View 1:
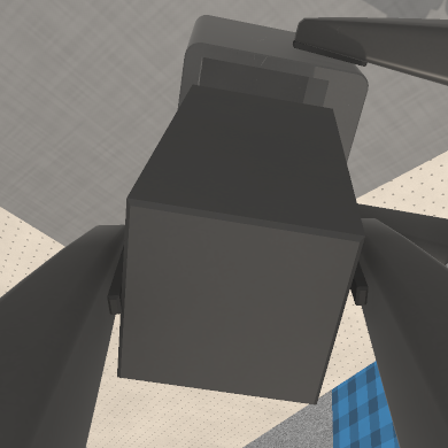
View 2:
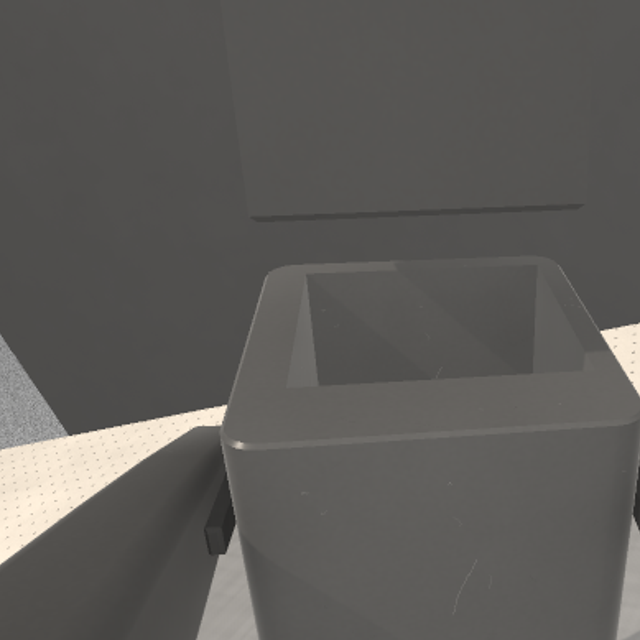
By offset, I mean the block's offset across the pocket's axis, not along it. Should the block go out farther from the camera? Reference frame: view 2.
No
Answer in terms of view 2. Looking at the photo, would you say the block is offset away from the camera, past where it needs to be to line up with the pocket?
Yes
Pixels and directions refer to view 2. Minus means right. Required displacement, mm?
-2.6 mm
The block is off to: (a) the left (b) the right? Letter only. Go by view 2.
a
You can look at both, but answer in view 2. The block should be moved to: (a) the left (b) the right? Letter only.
b
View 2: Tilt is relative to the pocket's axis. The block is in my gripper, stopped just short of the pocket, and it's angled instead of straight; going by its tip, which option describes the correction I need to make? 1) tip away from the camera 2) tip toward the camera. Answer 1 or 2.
1
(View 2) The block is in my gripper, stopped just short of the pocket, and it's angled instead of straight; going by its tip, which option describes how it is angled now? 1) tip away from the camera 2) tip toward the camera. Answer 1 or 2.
2
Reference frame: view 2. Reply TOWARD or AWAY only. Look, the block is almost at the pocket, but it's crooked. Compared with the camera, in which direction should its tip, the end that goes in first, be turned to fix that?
AWAY
